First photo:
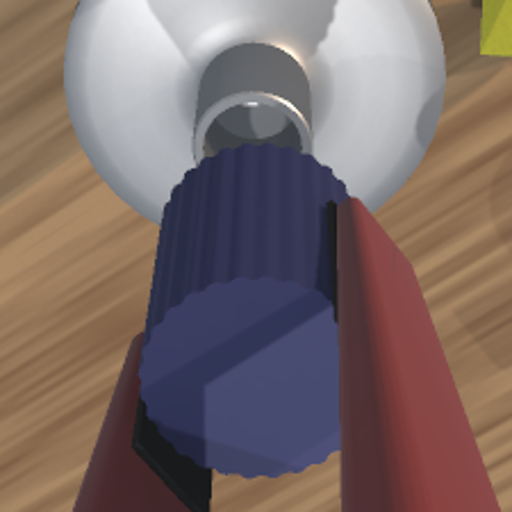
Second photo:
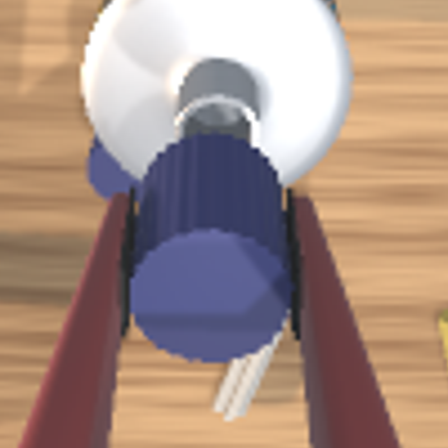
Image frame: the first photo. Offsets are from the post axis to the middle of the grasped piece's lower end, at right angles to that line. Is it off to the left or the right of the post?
right
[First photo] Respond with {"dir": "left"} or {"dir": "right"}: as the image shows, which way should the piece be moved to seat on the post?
{"dir": "left"}
